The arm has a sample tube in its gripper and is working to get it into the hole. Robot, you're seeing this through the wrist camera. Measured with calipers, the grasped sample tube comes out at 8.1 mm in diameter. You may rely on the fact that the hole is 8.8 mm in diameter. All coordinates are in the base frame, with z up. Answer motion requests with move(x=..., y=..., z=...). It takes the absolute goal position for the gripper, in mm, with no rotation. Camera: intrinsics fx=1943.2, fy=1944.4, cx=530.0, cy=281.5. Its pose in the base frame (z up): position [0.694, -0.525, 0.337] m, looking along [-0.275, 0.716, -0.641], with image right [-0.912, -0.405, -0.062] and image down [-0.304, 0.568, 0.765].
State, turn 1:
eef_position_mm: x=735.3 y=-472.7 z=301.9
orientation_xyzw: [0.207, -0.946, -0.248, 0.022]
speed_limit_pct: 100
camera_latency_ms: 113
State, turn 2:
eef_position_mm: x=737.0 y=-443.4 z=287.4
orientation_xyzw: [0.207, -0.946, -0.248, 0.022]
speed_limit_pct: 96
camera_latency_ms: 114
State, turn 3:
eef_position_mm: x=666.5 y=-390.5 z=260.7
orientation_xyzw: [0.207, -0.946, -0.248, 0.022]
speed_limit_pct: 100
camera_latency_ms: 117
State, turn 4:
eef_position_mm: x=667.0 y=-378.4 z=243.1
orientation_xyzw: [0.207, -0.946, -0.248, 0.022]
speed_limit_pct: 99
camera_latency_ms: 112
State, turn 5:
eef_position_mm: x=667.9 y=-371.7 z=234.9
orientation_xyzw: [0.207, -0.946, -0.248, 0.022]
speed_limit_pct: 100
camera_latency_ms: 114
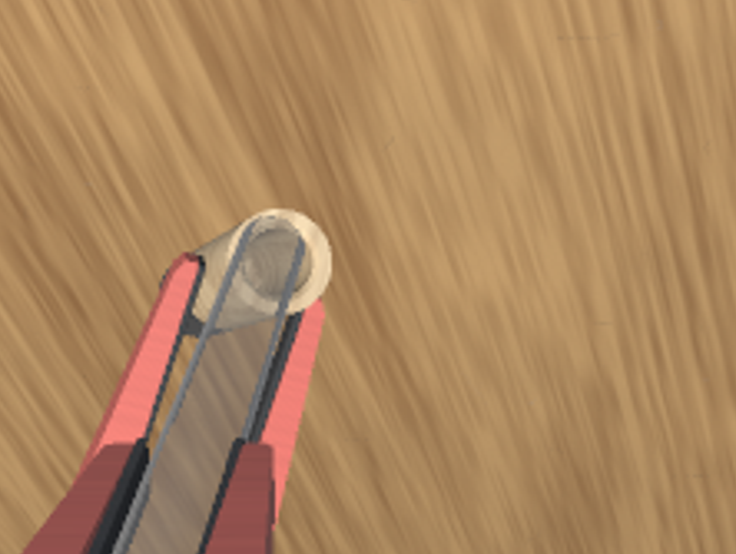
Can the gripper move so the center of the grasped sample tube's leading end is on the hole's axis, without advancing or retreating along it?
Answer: move(x=665.7, y=-371.1, z=235.9)
